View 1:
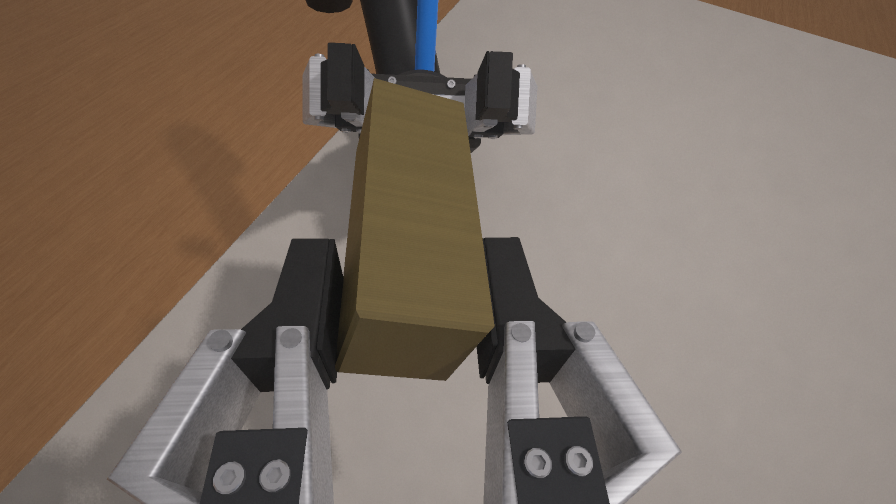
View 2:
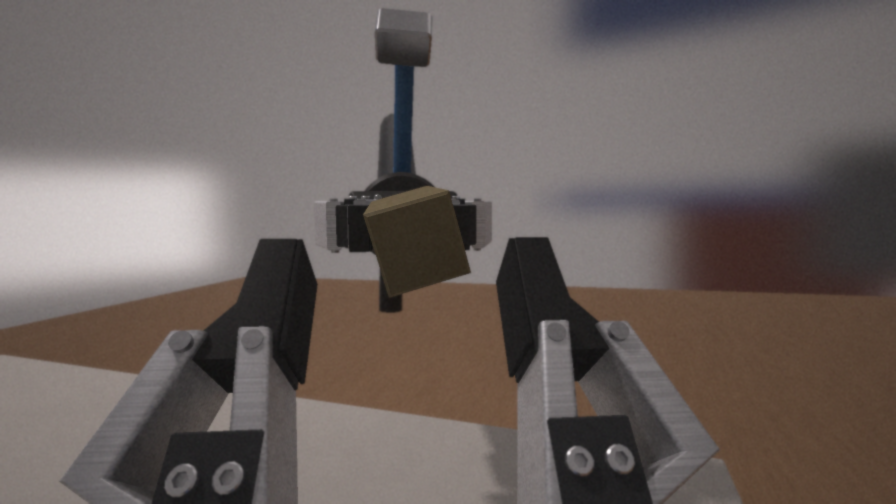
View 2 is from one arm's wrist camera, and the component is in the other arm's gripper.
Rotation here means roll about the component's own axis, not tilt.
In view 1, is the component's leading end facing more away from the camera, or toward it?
away
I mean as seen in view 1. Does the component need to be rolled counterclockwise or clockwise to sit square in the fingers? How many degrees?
counterclockwise, 15.8°
